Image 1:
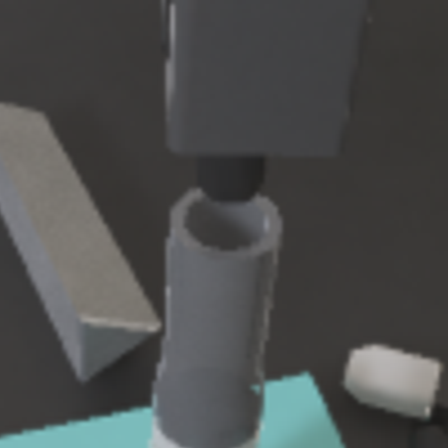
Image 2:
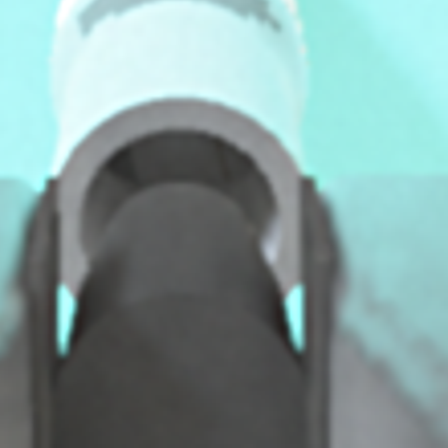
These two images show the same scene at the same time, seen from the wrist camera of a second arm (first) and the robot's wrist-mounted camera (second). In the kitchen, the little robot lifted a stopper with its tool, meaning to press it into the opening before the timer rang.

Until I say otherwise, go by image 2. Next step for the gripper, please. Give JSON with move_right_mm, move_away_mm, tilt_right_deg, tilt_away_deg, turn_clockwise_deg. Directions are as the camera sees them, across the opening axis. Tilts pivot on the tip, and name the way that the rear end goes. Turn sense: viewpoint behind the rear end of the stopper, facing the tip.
{"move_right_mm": 0.0, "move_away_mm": 0.0, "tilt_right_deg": 0, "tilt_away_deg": 0, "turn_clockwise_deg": 0}
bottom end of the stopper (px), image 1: (229, 182)
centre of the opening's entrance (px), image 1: (226, 221)
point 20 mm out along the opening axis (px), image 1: (235, 116)
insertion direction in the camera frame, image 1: [-0.02, 0.65, 0.76]
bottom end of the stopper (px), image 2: (179, 260)
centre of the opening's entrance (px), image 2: (179, 226)
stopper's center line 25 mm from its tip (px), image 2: (180, 393)
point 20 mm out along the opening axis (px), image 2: (179, 319)
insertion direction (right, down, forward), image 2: [0.06, -0.24, 0.97]
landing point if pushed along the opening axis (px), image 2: (179, 225)
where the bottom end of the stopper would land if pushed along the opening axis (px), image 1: (226, 221)
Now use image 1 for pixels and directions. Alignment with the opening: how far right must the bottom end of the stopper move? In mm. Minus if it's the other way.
0.0
